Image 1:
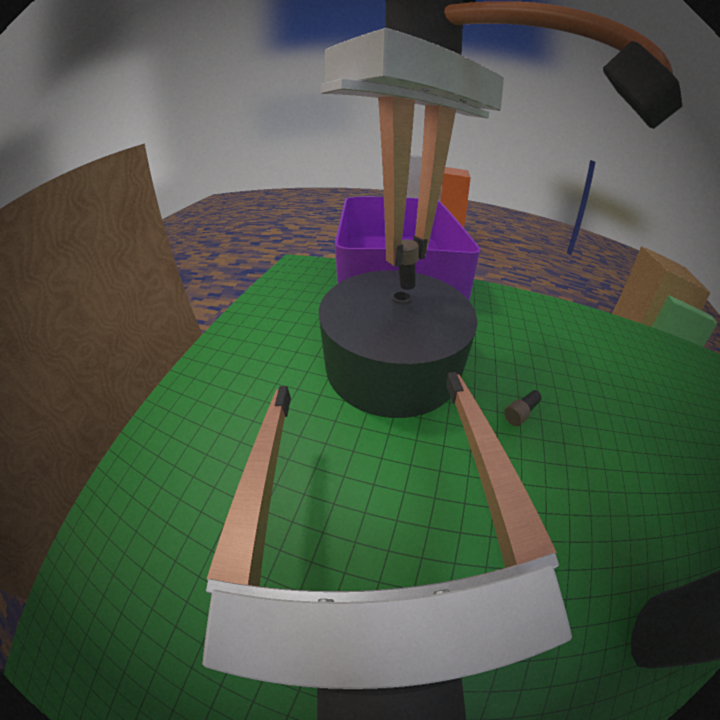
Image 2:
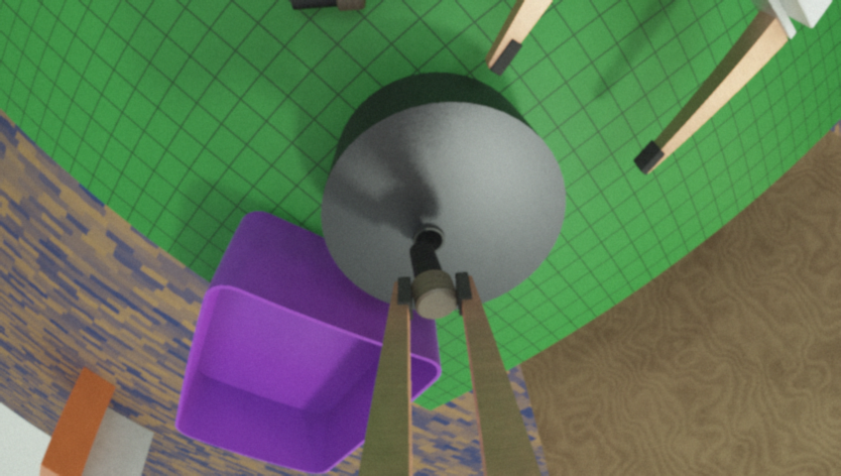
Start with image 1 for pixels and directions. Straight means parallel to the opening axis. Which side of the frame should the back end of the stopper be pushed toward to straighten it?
Right
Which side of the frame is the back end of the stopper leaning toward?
Left
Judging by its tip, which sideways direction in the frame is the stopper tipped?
Right
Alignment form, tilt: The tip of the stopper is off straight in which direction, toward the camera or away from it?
The tip is off straight by 2.9° away from the camera.
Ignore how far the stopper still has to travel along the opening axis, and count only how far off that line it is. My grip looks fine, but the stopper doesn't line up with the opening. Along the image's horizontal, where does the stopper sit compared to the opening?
To the right of it.
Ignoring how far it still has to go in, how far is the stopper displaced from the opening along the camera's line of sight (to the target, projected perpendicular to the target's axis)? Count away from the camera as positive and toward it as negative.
+2.0 mm
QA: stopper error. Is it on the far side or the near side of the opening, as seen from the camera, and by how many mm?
Far side, 2.0 mm
